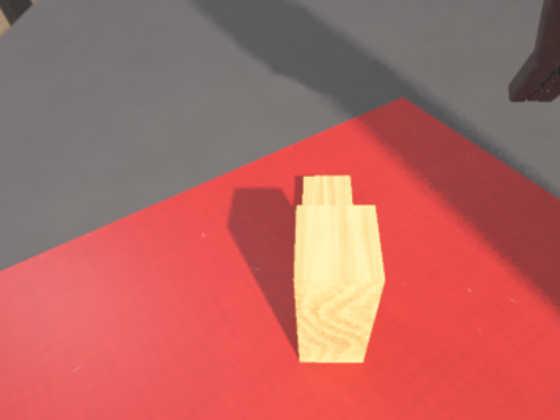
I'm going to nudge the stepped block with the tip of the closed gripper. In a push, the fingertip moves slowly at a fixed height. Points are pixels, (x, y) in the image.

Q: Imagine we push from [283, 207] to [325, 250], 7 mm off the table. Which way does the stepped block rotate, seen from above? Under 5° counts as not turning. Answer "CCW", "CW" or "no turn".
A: CW
